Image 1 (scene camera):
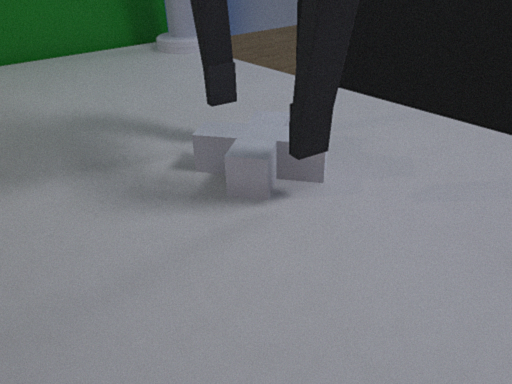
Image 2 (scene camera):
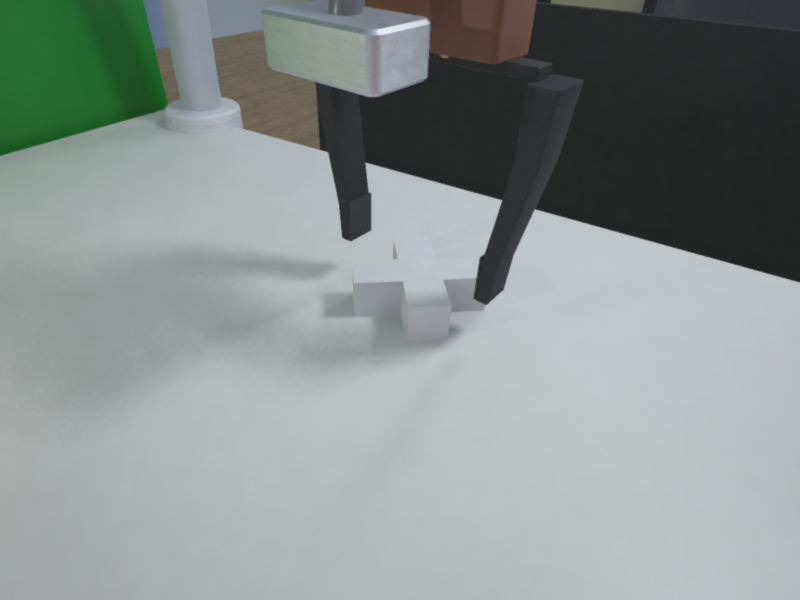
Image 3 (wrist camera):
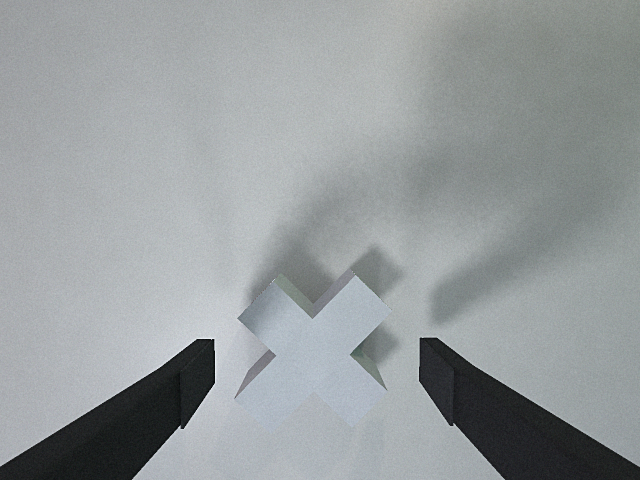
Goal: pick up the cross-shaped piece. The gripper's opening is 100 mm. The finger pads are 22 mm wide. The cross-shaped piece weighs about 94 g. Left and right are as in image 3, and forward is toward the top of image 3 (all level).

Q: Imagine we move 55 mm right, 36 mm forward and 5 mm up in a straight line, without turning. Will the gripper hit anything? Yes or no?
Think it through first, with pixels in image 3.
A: Path of the gripper's tip: (317, 360) to (435, 288)
Height above the table: 33 mm to 37 mm
Nothing is in the way.
Answer: No
